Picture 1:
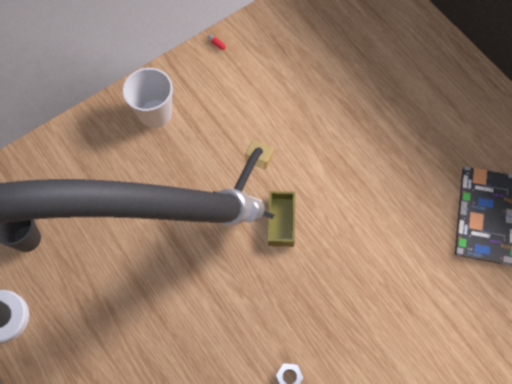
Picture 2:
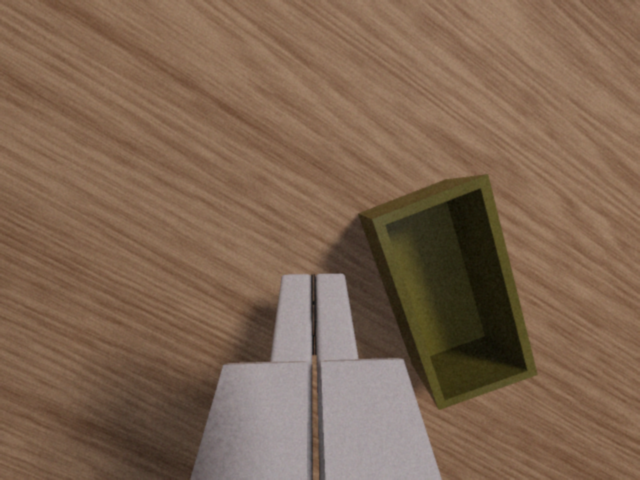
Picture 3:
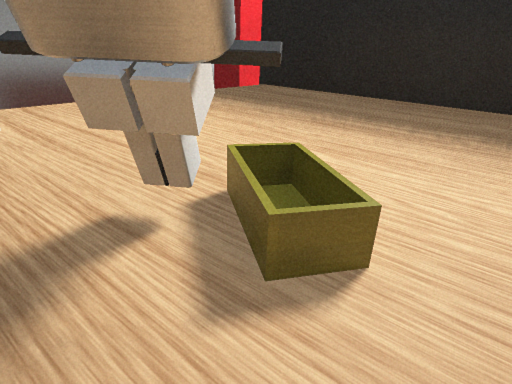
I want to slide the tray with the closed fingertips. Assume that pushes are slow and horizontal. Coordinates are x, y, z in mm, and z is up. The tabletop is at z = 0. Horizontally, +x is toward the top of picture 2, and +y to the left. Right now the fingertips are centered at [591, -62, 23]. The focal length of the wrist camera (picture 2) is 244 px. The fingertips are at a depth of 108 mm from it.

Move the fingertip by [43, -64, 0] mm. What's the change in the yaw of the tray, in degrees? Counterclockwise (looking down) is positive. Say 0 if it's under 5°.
-49
